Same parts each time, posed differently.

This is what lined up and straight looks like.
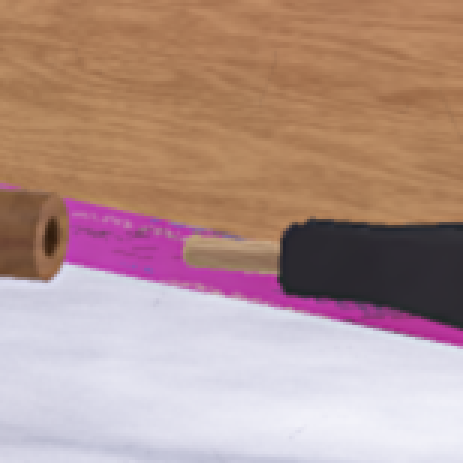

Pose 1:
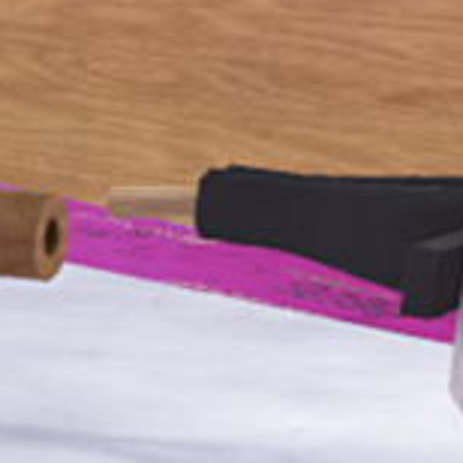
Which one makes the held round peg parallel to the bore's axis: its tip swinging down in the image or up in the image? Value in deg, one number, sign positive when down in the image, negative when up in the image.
-4

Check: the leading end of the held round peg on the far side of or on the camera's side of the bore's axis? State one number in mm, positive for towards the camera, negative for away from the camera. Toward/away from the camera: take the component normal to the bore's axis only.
-2

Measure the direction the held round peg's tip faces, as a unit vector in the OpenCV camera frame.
[-0.89, -0.11, 0.44]

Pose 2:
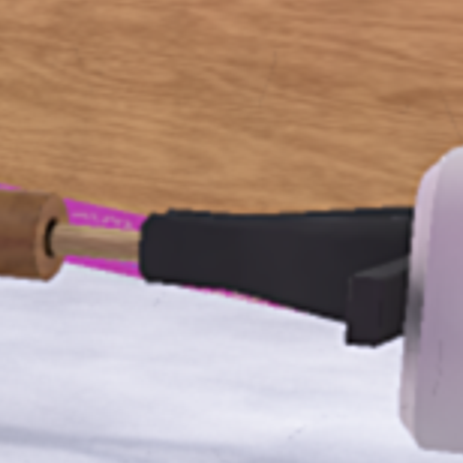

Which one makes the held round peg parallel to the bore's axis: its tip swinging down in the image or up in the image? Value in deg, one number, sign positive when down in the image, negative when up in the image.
1

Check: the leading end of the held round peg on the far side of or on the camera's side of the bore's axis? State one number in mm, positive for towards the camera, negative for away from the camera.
0

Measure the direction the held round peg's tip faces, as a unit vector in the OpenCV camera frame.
[-0.88, -0.18, 0.44]

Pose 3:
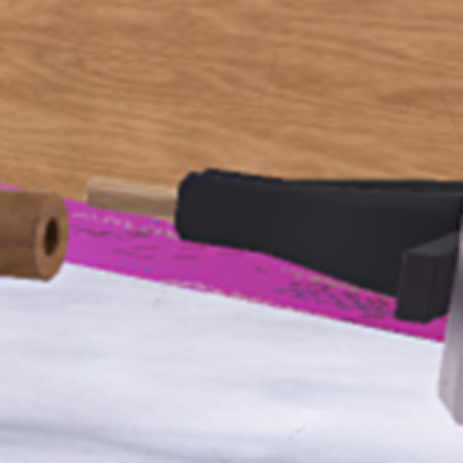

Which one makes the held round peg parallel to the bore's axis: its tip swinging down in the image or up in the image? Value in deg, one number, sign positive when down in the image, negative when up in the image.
3

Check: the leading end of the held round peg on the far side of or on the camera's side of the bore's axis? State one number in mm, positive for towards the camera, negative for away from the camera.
-9

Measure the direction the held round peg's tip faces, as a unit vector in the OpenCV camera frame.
[-0.89, -0.22, 0.39]

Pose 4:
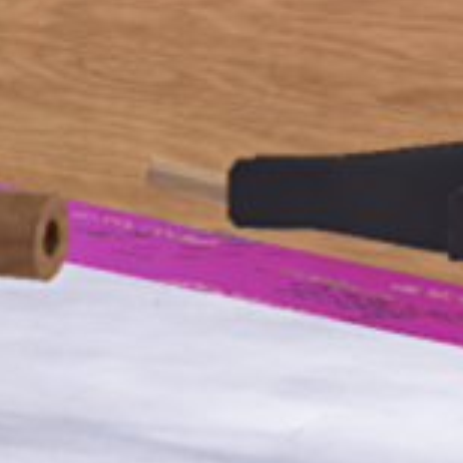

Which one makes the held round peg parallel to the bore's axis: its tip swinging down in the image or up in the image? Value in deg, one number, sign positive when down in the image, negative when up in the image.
9

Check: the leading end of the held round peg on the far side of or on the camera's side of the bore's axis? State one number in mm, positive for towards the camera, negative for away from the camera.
-19

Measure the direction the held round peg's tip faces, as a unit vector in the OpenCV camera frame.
[-0.81, -0.33, 0.47]
